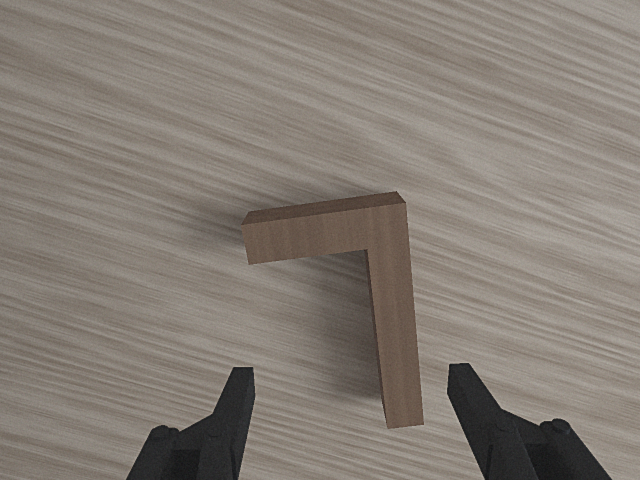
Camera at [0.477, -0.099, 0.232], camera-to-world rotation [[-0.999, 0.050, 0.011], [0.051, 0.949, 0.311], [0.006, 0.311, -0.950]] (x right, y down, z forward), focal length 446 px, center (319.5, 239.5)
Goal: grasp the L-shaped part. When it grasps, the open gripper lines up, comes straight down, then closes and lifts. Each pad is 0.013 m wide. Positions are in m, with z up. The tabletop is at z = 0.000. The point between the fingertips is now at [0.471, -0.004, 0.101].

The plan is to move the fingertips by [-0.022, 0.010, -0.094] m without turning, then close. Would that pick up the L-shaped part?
Yes
